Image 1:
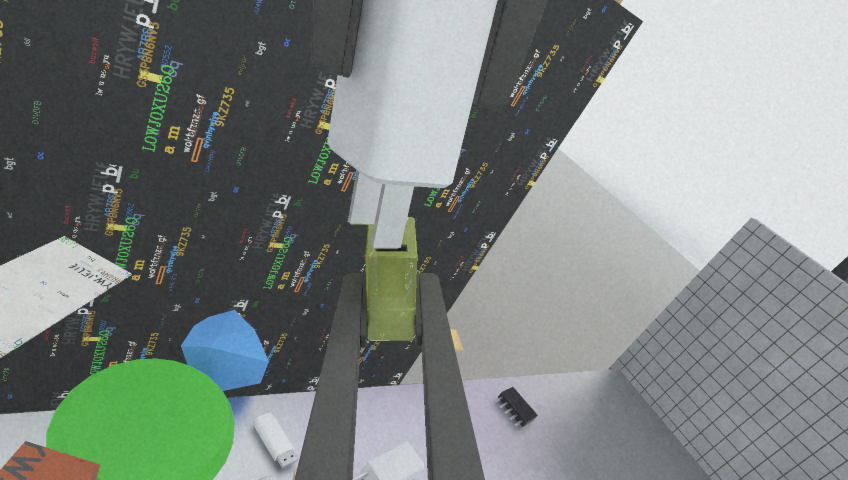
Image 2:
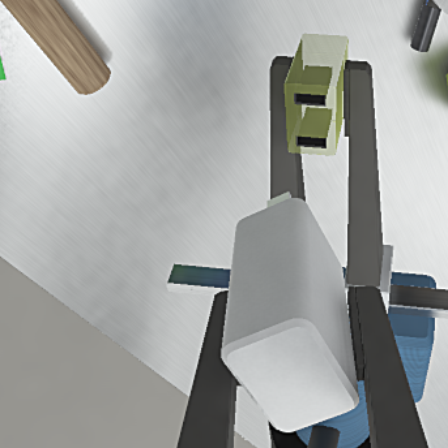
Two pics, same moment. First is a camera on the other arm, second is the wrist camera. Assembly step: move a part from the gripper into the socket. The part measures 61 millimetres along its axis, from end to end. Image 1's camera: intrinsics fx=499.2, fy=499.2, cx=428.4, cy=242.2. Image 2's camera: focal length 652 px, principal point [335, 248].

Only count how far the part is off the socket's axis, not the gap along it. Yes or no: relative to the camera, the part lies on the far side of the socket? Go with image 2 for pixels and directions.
Yes

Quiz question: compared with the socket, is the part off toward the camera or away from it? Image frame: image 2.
Away from it

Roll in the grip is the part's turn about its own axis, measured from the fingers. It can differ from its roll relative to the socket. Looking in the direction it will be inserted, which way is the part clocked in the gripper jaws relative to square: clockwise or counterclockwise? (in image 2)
Counterclockwise

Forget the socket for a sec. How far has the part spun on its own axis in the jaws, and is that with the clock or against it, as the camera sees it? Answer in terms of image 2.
25 degrees against the clock

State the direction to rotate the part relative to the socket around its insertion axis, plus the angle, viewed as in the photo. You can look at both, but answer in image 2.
clockwise, 25°

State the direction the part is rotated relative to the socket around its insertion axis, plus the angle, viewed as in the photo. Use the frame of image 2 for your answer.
counterclockwise, 25°

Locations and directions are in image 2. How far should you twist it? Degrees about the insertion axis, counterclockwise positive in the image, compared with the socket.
-25

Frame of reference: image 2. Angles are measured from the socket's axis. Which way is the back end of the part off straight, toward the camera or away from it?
Toward the camera, by 12°.

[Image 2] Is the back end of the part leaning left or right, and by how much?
Right, 8°
